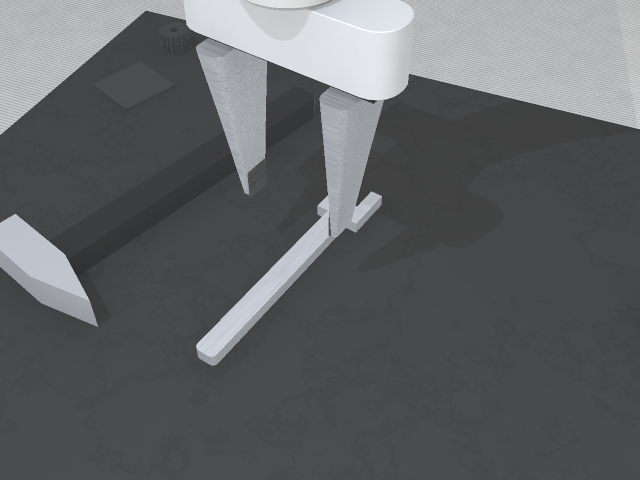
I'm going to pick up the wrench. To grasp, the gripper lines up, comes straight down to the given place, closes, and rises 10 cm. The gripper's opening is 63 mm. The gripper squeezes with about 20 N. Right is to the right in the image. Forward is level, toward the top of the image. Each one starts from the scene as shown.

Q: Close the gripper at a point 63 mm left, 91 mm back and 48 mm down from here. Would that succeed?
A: No

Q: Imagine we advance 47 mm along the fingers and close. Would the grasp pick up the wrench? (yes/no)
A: yes

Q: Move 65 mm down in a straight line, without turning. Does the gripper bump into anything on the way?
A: Yes.

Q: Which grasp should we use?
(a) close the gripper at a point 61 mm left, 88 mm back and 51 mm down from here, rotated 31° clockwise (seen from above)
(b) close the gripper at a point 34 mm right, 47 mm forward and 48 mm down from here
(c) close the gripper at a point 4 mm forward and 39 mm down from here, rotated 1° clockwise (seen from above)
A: (b)

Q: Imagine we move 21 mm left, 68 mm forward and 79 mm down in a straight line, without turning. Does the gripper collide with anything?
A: Yes

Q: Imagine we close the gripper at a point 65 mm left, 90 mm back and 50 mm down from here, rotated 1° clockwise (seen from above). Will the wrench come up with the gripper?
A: No.
